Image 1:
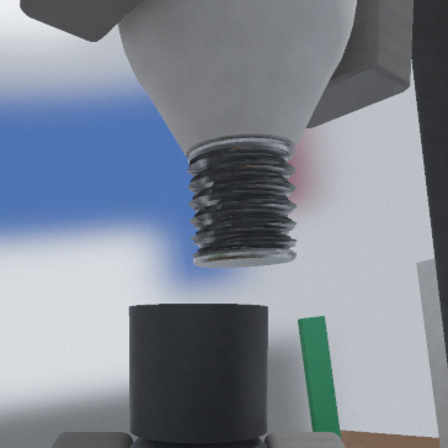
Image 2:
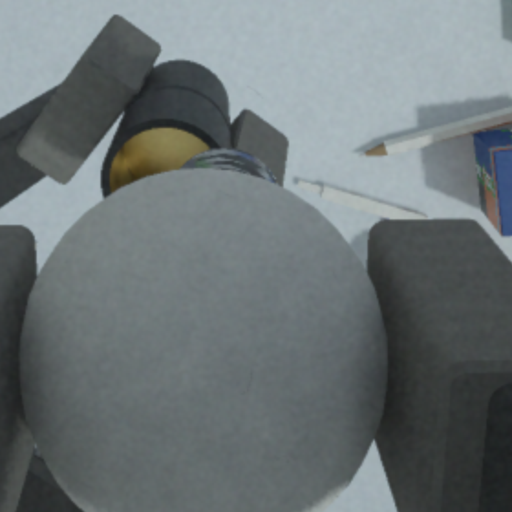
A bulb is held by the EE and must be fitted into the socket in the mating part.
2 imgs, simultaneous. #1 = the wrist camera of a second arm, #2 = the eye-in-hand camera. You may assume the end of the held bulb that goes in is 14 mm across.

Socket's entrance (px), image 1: (198, 307)
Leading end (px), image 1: (244, 263)
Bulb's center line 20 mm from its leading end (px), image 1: (238, 103)
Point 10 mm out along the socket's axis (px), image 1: (198, 224)
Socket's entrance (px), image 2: (165, 181)
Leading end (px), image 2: (224, 199)
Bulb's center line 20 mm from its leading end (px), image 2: (213, 280)
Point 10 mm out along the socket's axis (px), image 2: (159, 213)
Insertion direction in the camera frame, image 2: [0.03, -0.26, 0.97]
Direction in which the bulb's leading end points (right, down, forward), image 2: [0.09, -0.26, 0.96]
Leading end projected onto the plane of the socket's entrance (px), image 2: (224, 181)
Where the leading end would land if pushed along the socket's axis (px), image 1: (244, 308)

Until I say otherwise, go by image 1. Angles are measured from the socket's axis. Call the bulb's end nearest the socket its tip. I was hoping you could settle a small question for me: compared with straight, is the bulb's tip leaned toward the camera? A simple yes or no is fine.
No

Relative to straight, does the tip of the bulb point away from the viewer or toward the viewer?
away

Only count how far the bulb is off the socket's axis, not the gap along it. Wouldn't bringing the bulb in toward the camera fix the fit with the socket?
Yes

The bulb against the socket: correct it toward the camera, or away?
toward the camera

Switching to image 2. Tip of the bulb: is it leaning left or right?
Right.

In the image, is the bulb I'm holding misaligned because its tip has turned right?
Yes

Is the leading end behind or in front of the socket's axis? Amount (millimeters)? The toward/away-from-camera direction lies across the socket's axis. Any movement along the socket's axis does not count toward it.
In front, 0.7 mm
